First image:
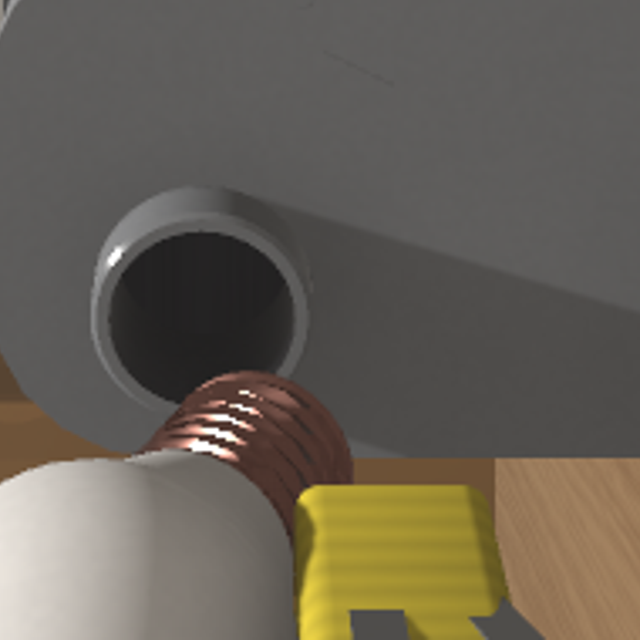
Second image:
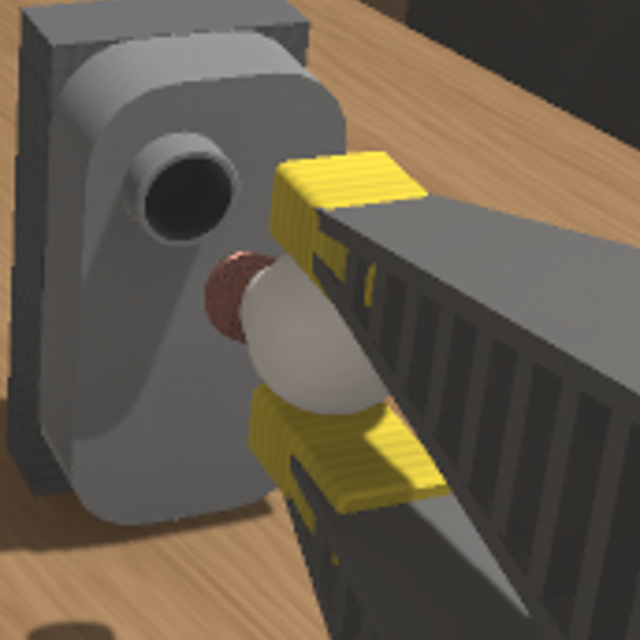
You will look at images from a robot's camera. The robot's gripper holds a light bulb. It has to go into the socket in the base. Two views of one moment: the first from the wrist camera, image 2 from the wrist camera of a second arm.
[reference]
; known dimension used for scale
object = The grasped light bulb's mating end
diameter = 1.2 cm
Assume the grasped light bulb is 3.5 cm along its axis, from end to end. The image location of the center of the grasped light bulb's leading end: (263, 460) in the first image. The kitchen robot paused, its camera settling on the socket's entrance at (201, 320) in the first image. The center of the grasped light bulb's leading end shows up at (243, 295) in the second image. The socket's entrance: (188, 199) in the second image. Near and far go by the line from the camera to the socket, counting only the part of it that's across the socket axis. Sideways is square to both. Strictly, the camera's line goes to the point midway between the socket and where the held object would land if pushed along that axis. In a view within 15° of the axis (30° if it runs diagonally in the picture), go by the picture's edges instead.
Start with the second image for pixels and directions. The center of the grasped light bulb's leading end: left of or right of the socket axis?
Left
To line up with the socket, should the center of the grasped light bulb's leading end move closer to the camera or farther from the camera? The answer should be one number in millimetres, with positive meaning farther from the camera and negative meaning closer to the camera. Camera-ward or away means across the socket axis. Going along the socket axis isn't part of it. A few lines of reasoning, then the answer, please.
The second image: leading end at (243, 295), socket at (188, 199)
The first image: leading end at (263, 460), socket at (201, 320)
Let g be the gap along the axis, d the offset away from the second image's camera, and s the offset to the right in the second image
s ≈ -2.5 mm
In the second image it looks 14.1 mm out along the axis: 0.58 g + 0.81 d + 0.01 s = 14.1
In the first image it looks 8.1 mm out along the axis: 0.41 g - 0.58 d - 0.7 s = 8.1
Solving: g = 19.9 mm, d = 3.2 mm
So: -3.2
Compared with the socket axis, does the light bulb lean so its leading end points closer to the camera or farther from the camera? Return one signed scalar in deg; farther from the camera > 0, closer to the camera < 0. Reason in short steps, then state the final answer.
Leading end at (243, 295)
20 mm back along its center line: (313, 320)
If it were straight, that would be at (308, 375)
The difference has a component of 32.8 px closer to the camera
At about 6.29 px/mm, that's 32.8 / 6.29 = 5.2 mm
Its back end leans asin(5.2 / 20) = 15° that way, so its leading end points farther from the camera
So: +15
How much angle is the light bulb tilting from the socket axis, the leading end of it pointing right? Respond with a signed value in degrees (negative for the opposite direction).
-14
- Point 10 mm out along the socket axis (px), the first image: (199, 384)
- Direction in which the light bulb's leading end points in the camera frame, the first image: [0.35, -0.15, 0.92]
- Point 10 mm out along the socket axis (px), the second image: (216, 233)
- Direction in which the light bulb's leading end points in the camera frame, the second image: [-0.36, -0.09, 0.93]
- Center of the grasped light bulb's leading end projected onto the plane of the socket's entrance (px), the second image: (186, 225)
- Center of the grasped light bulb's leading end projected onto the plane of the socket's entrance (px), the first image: (259, 320)
